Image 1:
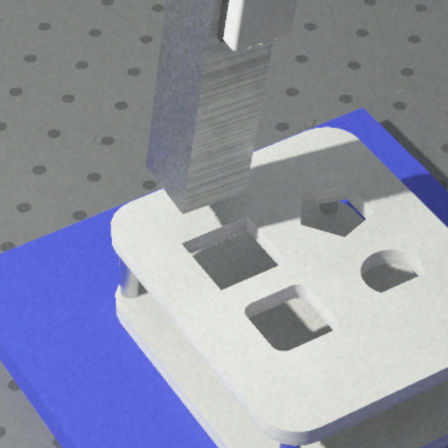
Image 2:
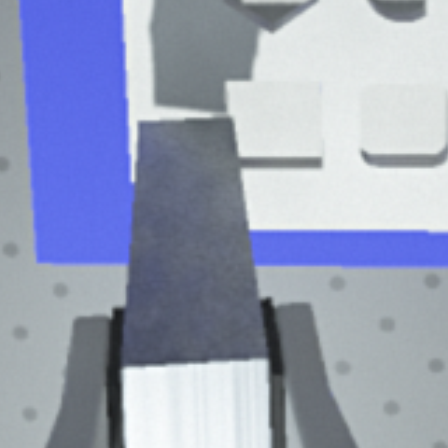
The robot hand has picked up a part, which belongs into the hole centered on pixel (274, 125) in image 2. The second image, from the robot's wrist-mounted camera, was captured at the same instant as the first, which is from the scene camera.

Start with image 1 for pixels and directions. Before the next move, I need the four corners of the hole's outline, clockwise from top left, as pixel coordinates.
[181, 243], [247, 215], [288, 261], [221, 290]
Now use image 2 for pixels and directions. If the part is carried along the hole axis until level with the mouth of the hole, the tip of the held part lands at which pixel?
[193, 130]
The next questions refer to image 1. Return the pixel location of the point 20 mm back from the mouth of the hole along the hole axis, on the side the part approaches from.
[234, 193]
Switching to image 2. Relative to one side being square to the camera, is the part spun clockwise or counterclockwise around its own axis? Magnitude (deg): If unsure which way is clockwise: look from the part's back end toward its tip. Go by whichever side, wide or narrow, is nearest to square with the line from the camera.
0°
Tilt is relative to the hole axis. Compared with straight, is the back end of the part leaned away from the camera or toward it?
Toward the camera
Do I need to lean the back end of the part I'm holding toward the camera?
No.
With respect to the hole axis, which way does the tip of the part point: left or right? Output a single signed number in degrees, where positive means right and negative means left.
-6
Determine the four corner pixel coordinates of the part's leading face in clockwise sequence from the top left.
[137, 120], [233, 115], [236, 207], [141, 212]
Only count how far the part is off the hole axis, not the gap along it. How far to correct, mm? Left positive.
-16.3 mm
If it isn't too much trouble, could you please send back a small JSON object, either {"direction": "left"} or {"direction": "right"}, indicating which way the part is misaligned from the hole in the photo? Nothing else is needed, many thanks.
{"direction": "left"}
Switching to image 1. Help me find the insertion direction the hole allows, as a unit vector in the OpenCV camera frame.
[0.00, 0.69, 0.72]
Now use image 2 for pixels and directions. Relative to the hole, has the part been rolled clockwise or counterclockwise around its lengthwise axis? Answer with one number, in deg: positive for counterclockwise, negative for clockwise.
0
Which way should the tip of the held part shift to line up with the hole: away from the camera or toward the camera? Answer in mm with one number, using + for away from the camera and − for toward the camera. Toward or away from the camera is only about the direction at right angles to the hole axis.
-3.3
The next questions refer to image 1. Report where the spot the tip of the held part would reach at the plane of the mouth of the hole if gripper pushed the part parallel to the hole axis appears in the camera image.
[196, 215]
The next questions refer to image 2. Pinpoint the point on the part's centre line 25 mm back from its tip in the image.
[190, 235]
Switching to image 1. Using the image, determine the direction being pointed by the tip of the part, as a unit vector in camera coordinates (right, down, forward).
[-0.12, 0.64, 0.76]
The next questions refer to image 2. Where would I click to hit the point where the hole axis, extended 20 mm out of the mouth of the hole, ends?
[273, 181]
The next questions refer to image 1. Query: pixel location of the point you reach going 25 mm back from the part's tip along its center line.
[206, 106]
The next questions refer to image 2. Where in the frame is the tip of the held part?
[187, 164]
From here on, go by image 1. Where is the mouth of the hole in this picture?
[234, 252]
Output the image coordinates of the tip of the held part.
[195, 179]
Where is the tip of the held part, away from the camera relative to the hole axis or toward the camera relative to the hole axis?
Away
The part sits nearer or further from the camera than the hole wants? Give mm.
Further, 13.7 mm.
